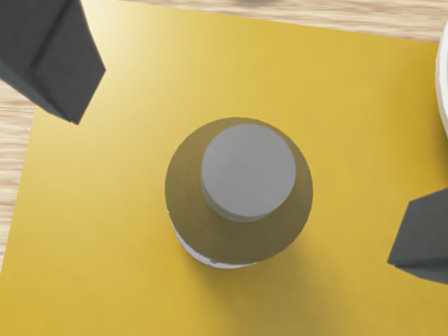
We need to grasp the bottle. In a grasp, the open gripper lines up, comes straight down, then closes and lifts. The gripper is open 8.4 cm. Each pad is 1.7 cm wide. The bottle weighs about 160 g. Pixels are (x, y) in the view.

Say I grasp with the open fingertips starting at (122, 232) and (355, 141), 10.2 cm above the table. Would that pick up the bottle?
Yes
